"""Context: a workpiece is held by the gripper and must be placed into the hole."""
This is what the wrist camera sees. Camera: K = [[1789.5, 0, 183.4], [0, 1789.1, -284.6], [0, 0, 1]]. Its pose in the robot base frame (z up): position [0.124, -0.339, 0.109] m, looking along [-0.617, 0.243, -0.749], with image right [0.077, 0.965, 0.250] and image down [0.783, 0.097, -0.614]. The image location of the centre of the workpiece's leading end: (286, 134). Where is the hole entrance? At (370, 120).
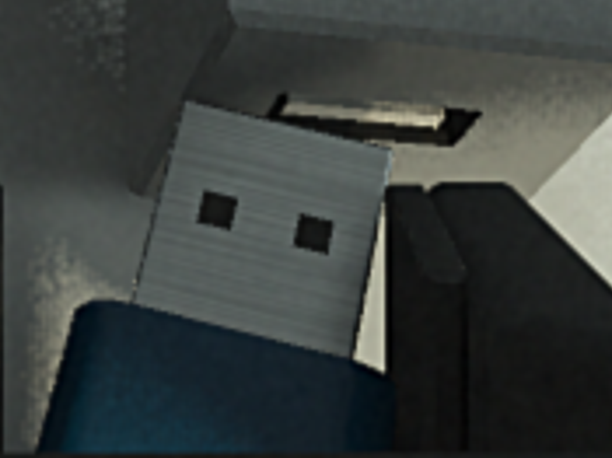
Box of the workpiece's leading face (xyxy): [182, 96, 395, 171]
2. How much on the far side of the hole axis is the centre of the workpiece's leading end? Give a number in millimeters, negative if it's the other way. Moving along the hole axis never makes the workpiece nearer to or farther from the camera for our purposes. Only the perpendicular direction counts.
-3.2
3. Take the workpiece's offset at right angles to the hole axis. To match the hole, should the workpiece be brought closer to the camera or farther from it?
Farther
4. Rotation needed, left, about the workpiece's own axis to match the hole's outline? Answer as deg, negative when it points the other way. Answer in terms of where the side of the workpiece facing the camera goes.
-14.6
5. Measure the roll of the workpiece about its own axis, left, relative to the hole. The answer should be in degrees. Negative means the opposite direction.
14.6
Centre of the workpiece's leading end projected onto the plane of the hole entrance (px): (284, 101)
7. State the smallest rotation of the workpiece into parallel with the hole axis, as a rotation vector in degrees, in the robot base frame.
[-1, -12, 13]
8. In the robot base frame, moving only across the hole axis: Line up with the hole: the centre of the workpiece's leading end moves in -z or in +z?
-z
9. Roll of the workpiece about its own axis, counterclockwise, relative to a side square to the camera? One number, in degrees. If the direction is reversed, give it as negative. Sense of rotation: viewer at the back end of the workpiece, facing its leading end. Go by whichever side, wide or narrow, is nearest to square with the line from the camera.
2.1
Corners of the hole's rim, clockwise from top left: (280, 91), (485, 111), (454, 147), (255, 130)
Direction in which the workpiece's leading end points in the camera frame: [0.24, -0.83, 0.49]
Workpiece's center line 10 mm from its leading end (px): (246, 311)
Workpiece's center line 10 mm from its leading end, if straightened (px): (299, 309)
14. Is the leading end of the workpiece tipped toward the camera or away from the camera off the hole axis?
Toward
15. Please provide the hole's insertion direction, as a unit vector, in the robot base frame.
[-1.00, 0.05, 0.00]
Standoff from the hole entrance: 2.0 mm
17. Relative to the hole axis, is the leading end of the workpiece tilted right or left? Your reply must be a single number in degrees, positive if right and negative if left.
16.6
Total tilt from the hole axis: 17.8°
